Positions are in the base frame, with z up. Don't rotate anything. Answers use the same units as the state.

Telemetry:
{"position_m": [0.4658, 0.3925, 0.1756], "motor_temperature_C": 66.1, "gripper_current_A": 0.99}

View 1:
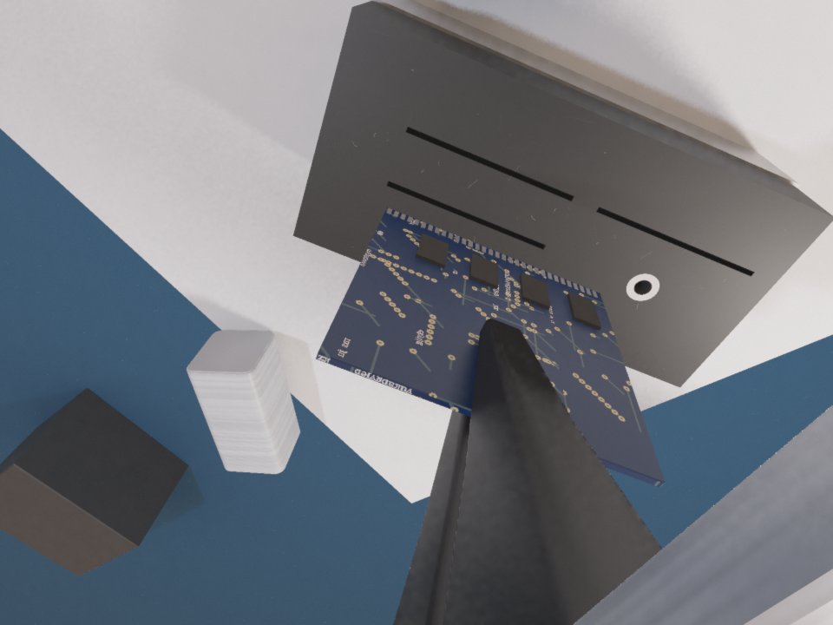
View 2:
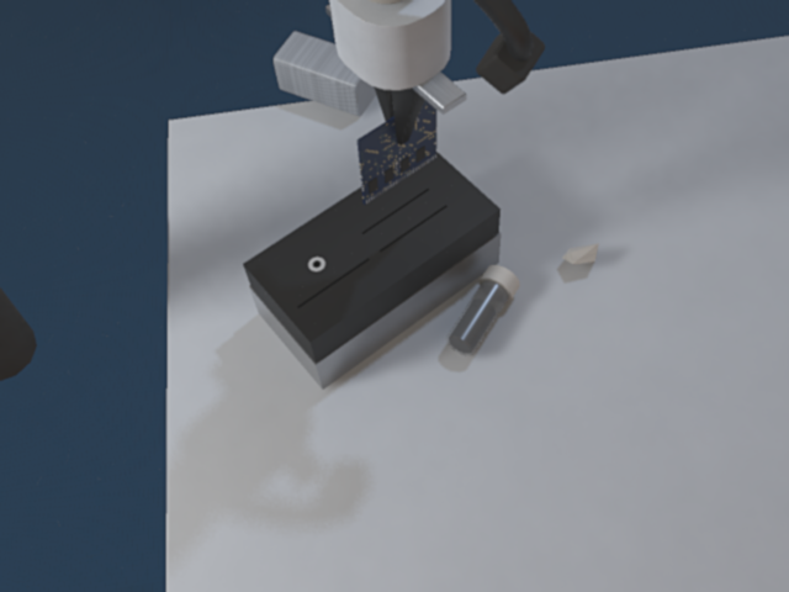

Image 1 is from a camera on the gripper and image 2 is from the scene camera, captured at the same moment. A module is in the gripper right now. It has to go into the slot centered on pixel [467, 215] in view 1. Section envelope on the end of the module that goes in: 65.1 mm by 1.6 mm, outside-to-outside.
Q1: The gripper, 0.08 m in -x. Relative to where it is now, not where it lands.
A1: [-0.0800, 0.0000, 0.0000]

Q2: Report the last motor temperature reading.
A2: 66.1 C
